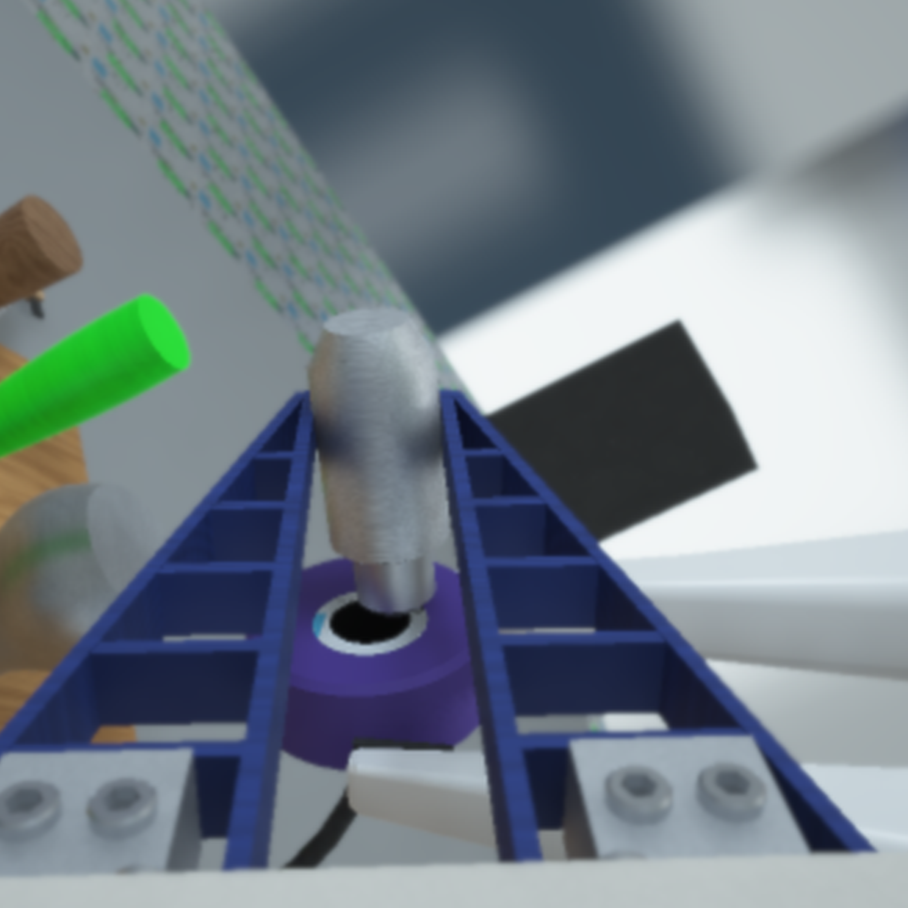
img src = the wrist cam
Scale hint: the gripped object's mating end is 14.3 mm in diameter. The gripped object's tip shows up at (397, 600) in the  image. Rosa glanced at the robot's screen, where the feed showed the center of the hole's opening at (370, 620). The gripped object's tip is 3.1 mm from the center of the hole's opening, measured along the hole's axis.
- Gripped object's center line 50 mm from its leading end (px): (368, 338)
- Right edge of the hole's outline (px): (411, 617)
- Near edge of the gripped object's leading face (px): (398, 615)
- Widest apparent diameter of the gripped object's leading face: 55 px
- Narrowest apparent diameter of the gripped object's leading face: 30 px
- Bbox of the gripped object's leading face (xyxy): [369, 585, 424, 615]
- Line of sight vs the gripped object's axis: 58 degrees
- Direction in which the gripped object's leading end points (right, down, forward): [0.09, 0.92, 0.38]
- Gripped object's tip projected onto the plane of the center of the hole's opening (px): (398, 615)
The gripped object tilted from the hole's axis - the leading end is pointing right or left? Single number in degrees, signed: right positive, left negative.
3
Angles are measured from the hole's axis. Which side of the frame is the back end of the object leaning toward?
Left
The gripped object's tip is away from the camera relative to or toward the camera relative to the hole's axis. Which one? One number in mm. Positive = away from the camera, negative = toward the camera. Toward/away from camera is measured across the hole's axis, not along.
1.1
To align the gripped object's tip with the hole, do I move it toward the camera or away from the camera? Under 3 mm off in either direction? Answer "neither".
neither
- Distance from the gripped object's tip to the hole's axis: 5.3 mm
